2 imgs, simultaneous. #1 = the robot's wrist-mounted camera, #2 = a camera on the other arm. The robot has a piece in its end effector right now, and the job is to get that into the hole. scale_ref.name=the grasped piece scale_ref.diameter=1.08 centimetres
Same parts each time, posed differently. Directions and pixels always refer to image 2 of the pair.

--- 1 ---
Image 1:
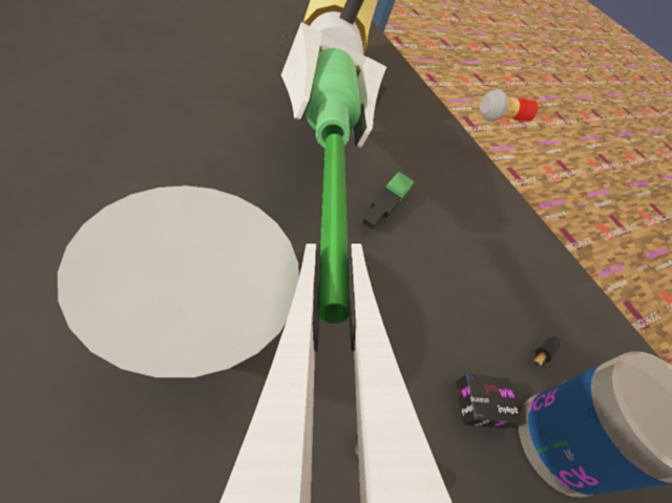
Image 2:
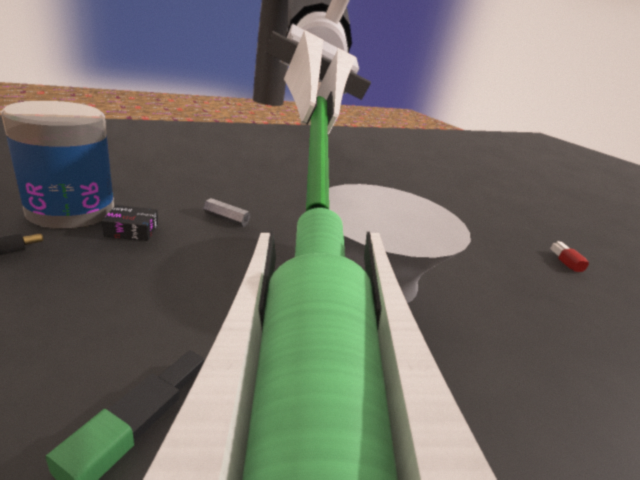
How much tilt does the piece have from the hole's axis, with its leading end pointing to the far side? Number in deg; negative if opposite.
0
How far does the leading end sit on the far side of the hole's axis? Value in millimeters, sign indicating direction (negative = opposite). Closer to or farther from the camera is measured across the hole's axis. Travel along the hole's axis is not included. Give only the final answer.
0
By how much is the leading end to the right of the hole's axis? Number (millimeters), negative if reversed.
-1
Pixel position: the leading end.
(317, 212)
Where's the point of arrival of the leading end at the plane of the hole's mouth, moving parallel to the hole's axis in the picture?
(317, 225)

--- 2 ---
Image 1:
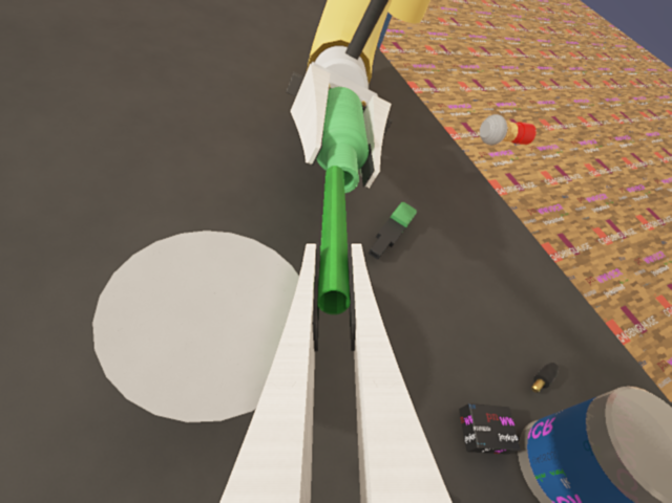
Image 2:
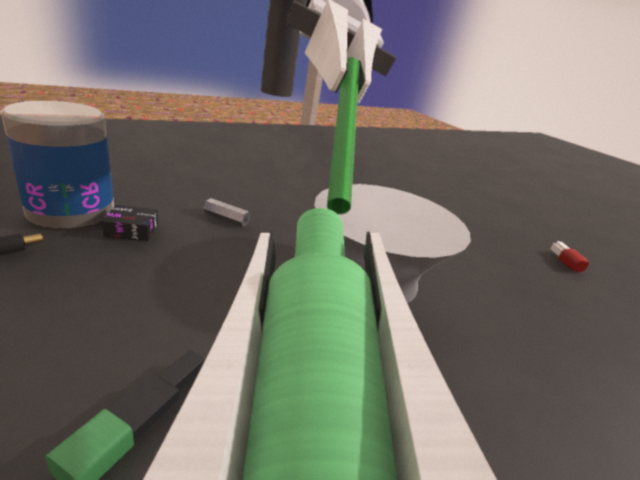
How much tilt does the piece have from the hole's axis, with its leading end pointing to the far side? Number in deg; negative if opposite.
10
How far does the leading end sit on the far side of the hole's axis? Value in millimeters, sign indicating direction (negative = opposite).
-5
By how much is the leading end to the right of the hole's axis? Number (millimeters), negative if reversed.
8
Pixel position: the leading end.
(338, 206)
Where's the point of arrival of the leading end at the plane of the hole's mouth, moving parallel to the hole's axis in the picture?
(339, 216)

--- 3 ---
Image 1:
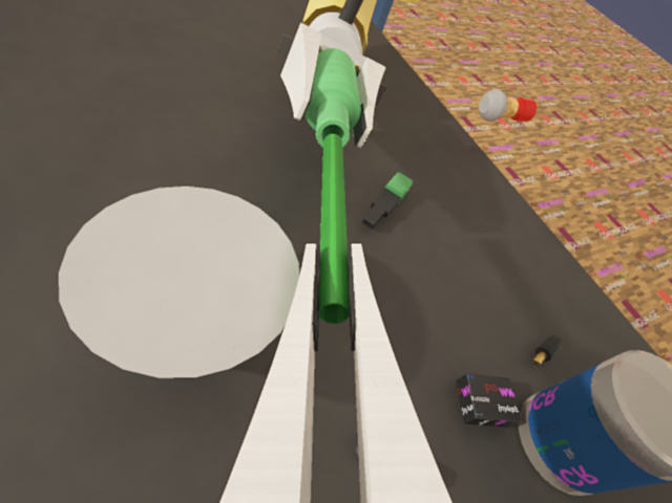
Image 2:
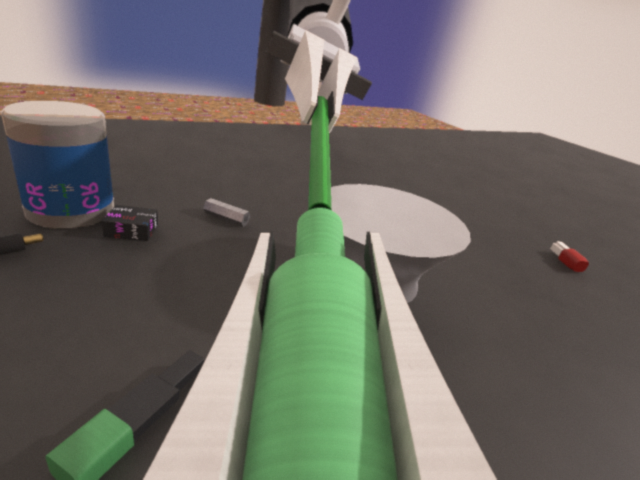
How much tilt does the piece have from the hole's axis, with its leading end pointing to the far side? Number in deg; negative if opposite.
0
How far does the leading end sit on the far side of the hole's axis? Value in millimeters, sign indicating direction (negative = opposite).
0
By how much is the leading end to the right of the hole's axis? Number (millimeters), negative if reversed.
0
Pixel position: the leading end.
(320, 212)
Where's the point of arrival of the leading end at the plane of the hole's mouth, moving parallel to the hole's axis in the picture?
(320, 225)

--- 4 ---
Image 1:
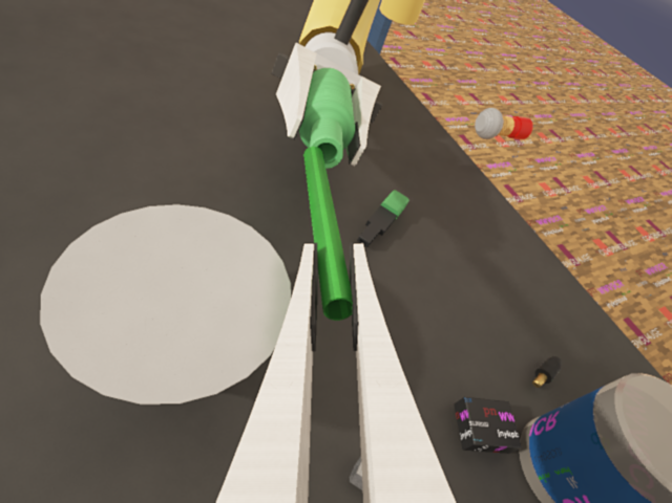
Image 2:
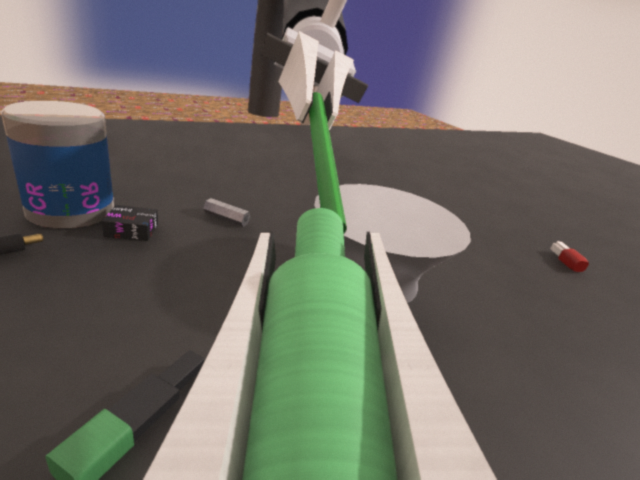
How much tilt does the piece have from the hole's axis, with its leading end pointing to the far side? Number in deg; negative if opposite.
4
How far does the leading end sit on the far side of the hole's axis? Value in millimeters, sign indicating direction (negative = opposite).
4
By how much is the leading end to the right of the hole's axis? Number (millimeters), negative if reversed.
7
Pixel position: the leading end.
(335, 229)
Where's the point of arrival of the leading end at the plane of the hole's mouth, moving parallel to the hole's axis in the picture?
(335, 231)

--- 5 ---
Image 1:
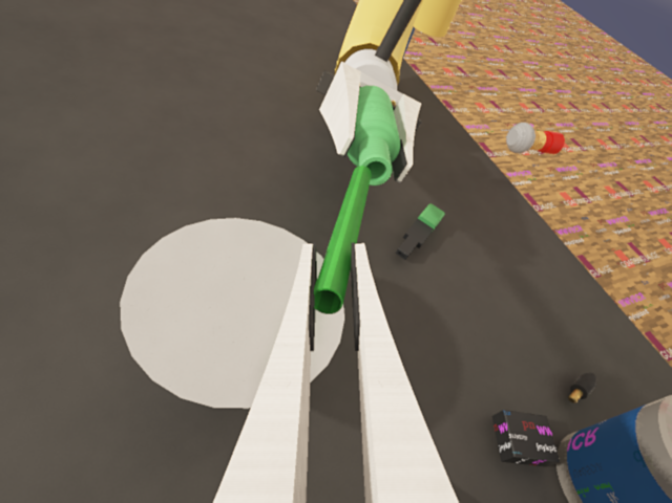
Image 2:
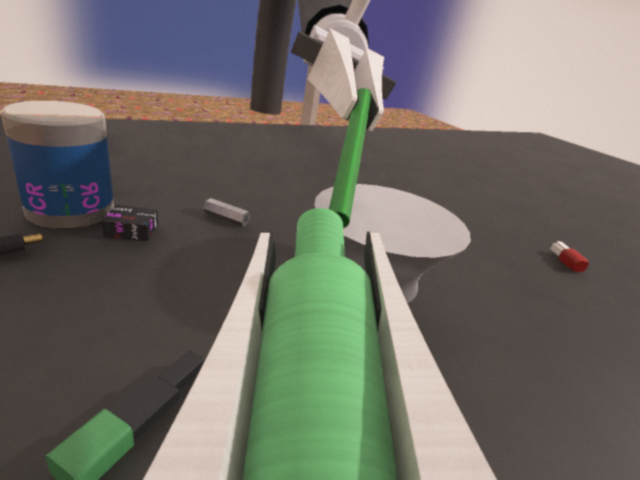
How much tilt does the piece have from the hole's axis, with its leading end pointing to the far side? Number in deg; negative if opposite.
4
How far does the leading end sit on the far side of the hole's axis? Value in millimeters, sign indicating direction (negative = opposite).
3
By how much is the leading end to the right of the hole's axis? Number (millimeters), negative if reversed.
8
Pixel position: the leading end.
(338, 220)
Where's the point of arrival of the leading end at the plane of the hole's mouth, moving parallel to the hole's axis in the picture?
(338, 230)
